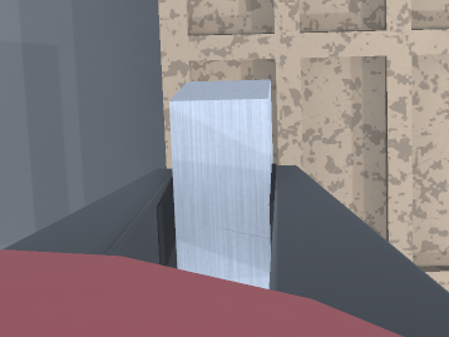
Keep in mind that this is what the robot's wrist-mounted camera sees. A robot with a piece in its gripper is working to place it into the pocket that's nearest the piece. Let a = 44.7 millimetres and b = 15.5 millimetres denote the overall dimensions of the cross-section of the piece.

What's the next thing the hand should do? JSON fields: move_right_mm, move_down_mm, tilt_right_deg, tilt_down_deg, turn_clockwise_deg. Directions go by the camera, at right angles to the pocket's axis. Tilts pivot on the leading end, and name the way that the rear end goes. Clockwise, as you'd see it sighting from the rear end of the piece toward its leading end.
{"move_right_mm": -0.5, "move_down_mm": -0.7, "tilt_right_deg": 0, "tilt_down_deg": 0, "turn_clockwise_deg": 0}
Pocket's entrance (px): [236, 170]
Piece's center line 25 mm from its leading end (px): [224, 234]
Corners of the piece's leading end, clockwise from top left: [187, 81], [270, 79], [277, 308], [197, 311]
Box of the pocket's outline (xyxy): [188, 58, 281, 278]
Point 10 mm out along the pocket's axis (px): [233, 180]
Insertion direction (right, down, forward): [-0.01, -0.17, 0.99]
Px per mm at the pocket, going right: 4.7

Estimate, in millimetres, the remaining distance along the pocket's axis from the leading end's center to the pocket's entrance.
Can't tell exactly from nearly end-on: roughly 14 to 34 mm. A side view would help.
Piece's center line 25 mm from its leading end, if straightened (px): [224, 233]
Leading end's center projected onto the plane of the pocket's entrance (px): [238, 174]
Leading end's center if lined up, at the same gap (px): [230, 193]
